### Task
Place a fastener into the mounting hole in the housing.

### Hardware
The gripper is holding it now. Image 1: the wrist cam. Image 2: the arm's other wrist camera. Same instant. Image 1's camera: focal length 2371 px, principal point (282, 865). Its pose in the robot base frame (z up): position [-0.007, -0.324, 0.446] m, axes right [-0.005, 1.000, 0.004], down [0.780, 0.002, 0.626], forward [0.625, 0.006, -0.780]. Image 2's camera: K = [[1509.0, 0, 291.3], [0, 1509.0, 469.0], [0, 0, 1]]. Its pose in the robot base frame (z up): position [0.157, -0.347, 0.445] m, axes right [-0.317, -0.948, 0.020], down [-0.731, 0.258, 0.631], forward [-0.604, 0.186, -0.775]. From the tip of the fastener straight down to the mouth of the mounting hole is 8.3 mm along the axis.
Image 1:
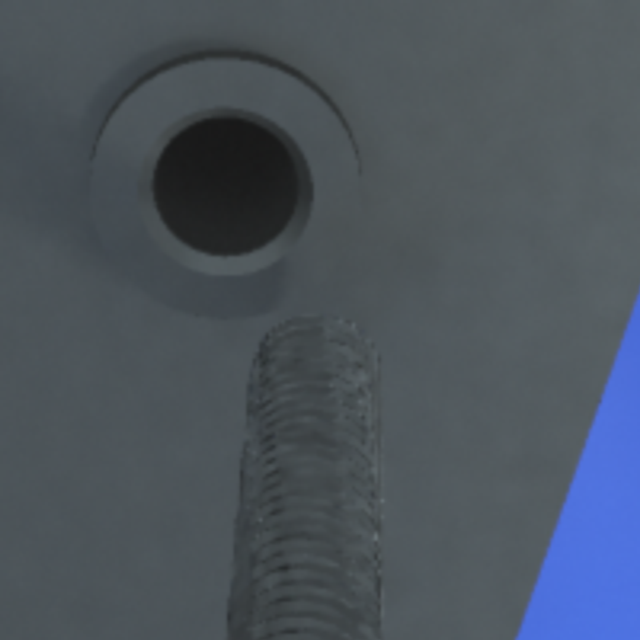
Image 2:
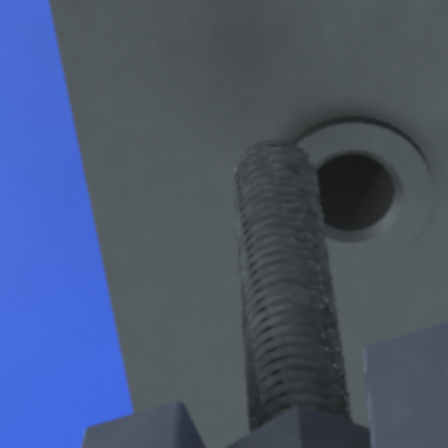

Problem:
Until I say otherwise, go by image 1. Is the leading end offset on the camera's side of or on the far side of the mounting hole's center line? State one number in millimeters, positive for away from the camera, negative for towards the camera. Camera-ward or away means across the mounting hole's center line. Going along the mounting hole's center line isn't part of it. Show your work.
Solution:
Image 1: leading end at (316, 371), mounting hole at (225, 193)
Image 2: leading end at (274, 174), mounting hole at (351, 197)
Let g be the gap along the axis, d the offset away from image 1's camera, and s the offset to the right in image 1
s ≈ 6.8 mm
In image 1 it looks 12.5 mm out along the axis: 0.39 g + 0.92 d - 0.04 s = 12.5
In image 2 it looks -3.6 mm out along the axis: 0.49 g - 0.85 d + 0.18 s = -3.6
Solving: g = 8.2 mm, d = 10.4 mm
=> 10.4
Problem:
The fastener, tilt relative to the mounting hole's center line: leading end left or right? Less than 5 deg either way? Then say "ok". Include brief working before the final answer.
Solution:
Leading end at (316, 371)
30 mm back along its center line: (307, 574)
If it were straight, that would be at (322, 583)
The difference has a component of 15.4 px left
At about 15.35 px/mm, that's 15.4 / 15.35 = 1.0 mm
Its back end leans asin(1.0 / 30) = 2° that way, so its leading end points right
=> ok
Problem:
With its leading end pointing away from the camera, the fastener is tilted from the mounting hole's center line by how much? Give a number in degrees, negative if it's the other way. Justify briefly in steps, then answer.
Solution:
If it were straight, the fastener would be seen about 27° from end-on
It's seen about 26° from end-on
Its back end leans 27 - 26 = 1° towards the camera, so its leading end points away from the camera
=> 1
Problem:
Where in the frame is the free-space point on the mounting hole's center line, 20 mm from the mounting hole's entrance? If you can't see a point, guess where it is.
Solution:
(221, 311)
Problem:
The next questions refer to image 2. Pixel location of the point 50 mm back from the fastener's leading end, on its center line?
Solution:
(301, 436)
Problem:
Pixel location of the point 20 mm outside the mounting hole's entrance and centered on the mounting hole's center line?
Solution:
(360, 281)
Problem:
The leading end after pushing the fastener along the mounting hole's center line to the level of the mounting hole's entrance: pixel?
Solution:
(274, 142)
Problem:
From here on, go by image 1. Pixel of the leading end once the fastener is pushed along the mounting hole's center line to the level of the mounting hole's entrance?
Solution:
(314, 321)
